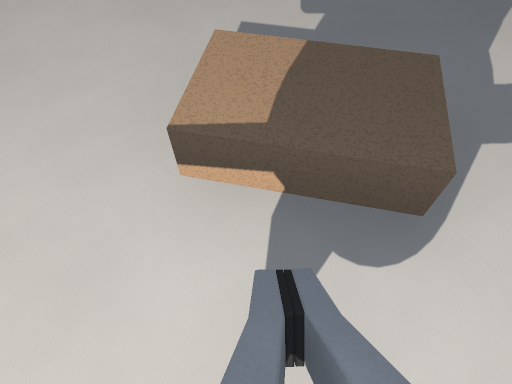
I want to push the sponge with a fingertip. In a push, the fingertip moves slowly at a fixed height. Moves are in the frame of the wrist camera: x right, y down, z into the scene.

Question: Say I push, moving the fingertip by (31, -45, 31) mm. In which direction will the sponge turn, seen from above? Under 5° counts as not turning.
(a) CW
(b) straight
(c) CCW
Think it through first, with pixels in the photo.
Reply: The push goes from (283, 290) to (356, 155).
In the photo, it goes mostly up.
The center of mass is at (310, 115).
The push's line passes right of the center of mass.
Pushing up, right of the center of mass, turns it counterclockwise.
Answer: c

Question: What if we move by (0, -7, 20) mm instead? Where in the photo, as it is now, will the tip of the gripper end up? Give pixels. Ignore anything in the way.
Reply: (280, 255)
